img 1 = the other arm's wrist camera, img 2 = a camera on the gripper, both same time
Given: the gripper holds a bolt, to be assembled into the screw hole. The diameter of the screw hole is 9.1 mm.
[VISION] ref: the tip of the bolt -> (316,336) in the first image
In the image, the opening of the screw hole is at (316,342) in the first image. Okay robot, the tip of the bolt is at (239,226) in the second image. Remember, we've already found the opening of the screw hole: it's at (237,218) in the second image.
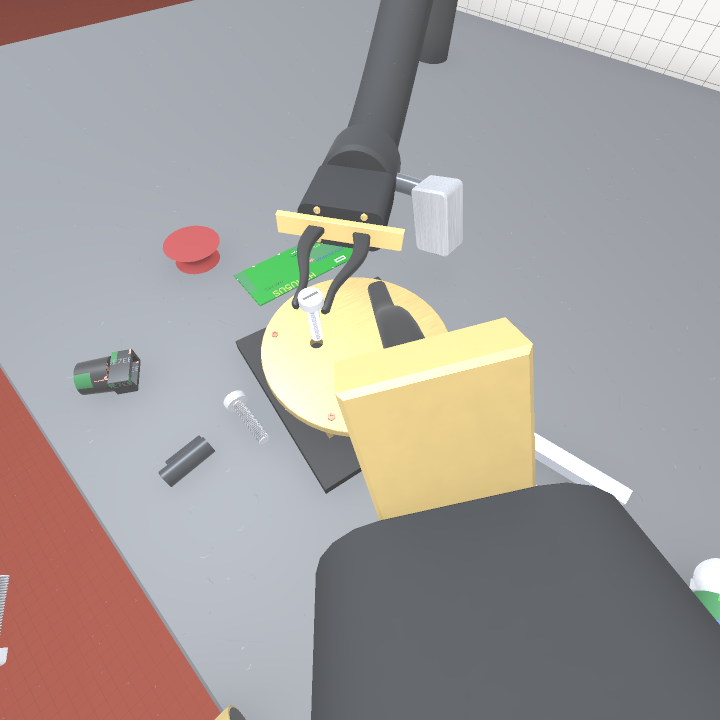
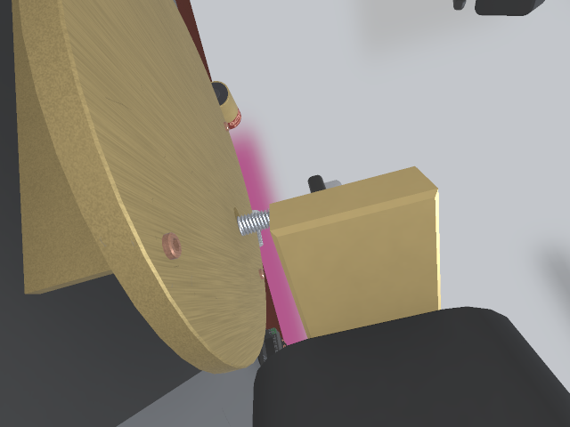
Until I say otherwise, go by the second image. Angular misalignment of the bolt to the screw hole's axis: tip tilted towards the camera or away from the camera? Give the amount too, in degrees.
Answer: Towards, 2°
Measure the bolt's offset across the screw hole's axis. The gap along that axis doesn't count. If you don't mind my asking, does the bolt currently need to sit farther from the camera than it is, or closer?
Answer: farther
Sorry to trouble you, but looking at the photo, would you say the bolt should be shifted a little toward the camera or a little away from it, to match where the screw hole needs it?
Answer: away
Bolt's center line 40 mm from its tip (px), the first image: (310,295)
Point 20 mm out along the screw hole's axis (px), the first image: (314,323)
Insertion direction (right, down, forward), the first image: [-0.02, 0.54, 0.84]
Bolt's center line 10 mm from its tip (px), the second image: (265,219)
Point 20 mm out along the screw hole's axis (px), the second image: (287,204)
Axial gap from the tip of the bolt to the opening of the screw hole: 1 mm
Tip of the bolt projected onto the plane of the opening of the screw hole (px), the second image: (238,226)
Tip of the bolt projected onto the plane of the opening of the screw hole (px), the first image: (317,337)
